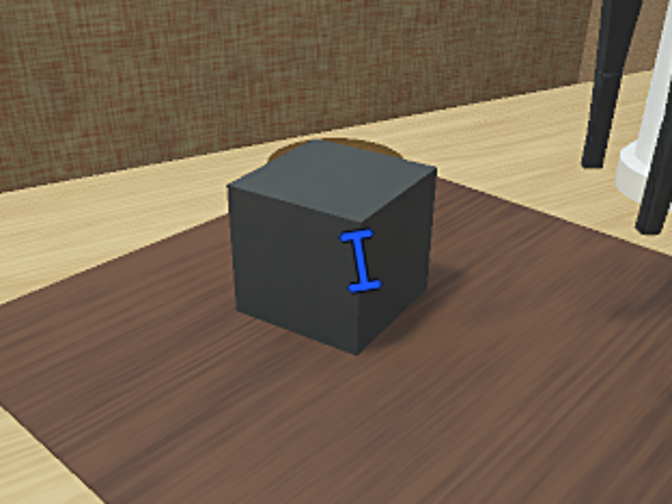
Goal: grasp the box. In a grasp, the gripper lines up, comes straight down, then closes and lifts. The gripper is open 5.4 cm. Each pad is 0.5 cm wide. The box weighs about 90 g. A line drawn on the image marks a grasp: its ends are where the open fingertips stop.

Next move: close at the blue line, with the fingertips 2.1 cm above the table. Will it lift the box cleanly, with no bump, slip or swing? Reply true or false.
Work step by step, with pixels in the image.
Open fingertips: (356, 235) and (364, 286)
Way in: a finger hits the box at (360, 195).
Answer: false
